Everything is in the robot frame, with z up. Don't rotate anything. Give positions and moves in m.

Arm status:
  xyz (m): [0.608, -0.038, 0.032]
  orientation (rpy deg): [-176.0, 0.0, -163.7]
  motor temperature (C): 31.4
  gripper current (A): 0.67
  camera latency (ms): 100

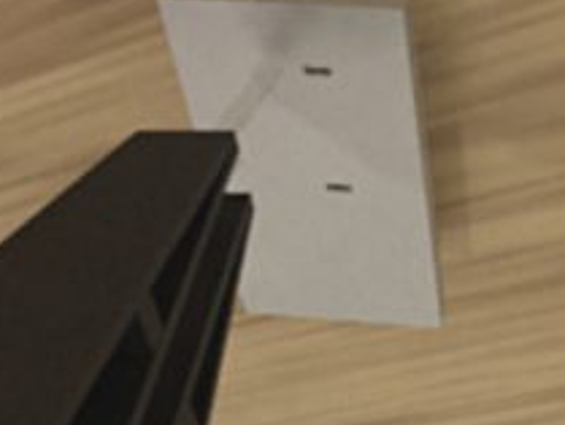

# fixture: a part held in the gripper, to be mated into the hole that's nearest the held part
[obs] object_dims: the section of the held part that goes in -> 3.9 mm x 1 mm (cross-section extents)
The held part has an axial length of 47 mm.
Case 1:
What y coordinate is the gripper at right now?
-0.038
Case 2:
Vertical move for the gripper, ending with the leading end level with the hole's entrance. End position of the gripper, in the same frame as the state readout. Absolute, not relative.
[0.608, -0.038, 0.030]
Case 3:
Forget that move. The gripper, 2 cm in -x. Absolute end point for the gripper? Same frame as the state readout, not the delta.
[0.588, -0.038, 0.032]
